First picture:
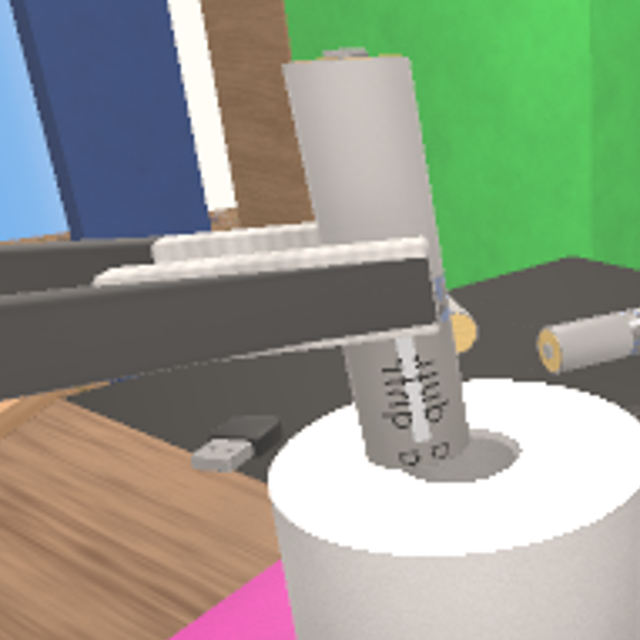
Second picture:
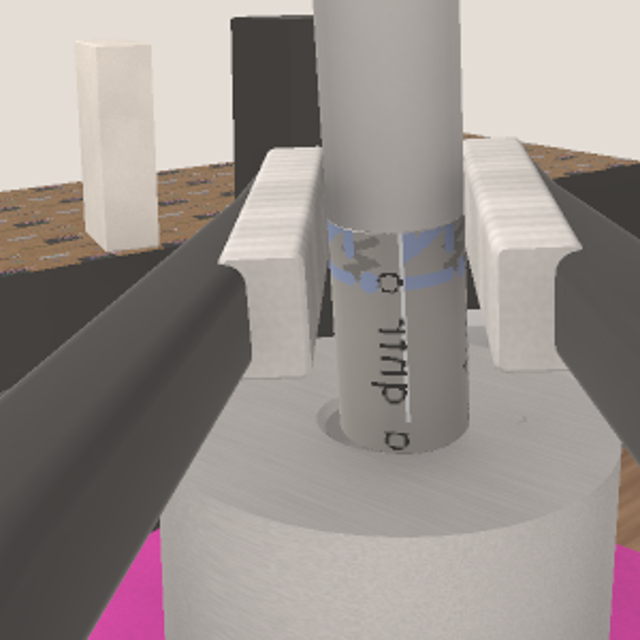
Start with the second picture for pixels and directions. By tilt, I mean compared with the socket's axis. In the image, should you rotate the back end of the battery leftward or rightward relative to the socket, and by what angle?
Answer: Rightward, 3°

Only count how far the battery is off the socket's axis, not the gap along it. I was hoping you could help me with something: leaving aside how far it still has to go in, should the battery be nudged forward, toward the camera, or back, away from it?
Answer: back

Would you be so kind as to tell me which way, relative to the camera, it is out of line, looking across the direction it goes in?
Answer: Toward the camera

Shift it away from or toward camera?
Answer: Away

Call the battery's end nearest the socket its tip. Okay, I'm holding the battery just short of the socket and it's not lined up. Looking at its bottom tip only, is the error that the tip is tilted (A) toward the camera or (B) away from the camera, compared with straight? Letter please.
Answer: B

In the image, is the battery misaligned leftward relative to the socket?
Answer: No

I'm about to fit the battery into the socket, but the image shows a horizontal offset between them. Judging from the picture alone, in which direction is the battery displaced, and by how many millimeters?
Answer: Right, 1.9 mm.
